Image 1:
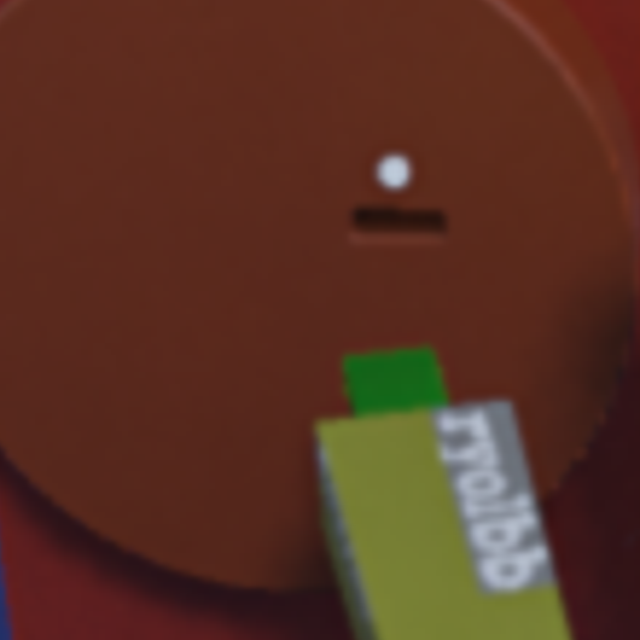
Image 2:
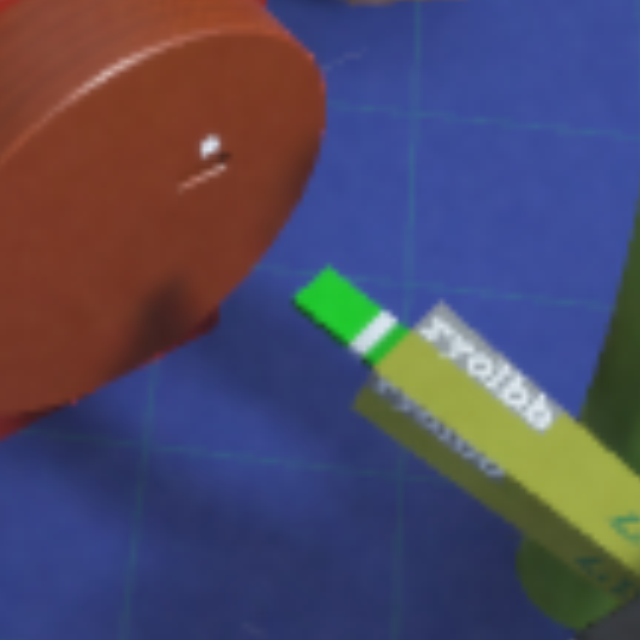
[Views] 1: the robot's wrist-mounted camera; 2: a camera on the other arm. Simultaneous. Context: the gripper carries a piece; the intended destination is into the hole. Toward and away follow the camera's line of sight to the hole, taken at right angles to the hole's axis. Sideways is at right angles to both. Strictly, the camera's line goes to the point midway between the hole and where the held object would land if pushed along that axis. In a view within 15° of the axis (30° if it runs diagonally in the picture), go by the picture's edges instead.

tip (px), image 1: [387, 360]
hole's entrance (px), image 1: [397, 225]
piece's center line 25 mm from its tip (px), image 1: [455, 610]
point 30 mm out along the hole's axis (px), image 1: [336, 406]
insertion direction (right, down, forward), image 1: [0.00, -0.21, 0.98]
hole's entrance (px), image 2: [204, 171]
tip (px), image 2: [309, 285]
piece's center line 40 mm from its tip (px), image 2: [621, 535]
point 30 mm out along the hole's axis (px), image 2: [385, 357]
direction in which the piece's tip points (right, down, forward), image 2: [-0.72, -0.63, 0.29]
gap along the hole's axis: 16.8 mm
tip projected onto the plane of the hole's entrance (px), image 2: [211, 184]
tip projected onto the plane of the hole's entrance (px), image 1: [416, 263]
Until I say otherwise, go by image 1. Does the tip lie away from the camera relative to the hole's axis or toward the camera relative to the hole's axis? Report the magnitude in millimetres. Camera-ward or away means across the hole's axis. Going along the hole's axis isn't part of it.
away, 2.4 mm
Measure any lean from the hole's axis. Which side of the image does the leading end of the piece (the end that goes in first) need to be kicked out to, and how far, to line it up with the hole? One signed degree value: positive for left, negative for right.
-18°
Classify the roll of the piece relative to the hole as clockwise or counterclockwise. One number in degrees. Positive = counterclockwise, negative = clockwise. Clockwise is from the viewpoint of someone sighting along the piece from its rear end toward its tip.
0
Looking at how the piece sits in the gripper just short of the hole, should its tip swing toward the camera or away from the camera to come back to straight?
Its tip should swing 5° away from the camera.
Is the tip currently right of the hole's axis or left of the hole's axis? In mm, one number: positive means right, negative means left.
2.1
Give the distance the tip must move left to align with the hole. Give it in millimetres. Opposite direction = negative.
2.1
